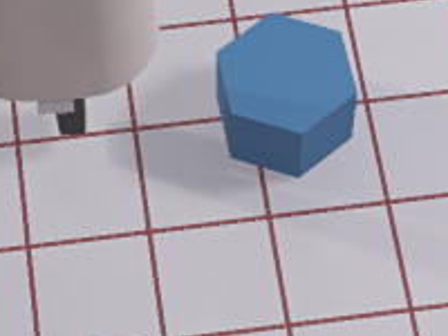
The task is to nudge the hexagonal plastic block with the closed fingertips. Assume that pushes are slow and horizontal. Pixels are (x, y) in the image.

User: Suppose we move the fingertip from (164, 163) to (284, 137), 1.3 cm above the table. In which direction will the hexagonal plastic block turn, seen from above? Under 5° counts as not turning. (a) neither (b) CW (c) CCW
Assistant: c
